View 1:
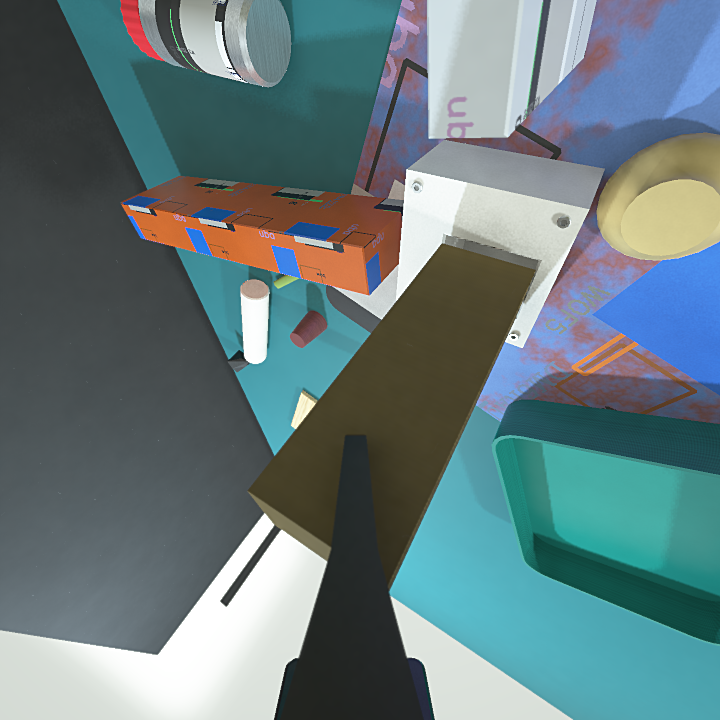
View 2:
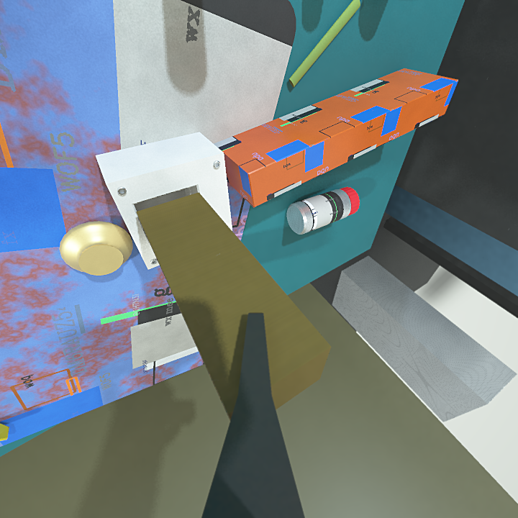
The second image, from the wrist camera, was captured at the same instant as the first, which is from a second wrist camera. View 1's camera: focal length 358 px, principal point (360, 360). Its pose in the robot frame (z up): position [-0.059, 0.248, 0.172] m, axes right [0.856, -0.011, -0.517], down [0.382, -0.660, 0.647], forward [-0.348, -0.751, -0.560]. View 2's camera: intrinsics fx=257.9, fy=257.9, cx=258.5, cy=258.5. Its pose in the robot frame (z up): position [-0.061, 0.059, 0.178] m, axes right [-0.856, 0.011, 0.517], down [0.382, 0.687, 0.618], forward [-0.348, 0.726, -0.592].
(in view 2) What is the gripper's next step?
Swing the held peg's back end 2° away from the camera, pivoting on its tip. Move the held peg 1.0 mm right and 0.5 mm towards the camera. Then guide it straight in.
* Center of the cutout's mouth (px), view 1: (481, 277)
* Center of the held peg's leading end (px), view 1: (478, 283)
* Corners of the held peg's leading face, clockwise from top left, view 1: (441, 243), (536, 269), (513, 322), (433, 295)
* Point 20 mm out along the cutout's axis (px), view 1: (464, 303)
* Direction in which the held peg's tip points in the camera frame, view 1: [0.51, -0.67, 0.53]
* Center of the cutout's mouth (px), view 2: (172, 214)
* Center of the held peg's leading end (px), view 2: (174, 220)
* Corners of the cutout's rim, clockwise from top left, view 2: (134, 205), (197, 186), (204, 221), (149, 241)
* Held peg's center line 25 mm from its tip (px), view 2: (189, 243)
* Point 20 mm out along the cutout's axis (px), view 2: (183, 232)
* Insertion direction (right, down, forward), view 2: [-0.52, -0.62, 0.59]
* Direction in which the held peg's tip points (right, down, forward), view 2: [-0.51, -0.59, 0.62]
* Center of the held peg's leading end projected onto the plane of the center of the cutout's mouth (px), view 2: (171, 215)
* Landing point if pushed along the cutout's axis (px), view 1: (483, 276)
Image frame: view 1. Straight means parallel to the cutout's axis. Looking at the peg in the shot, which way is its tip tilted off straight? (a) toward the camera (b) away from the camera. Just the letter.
a
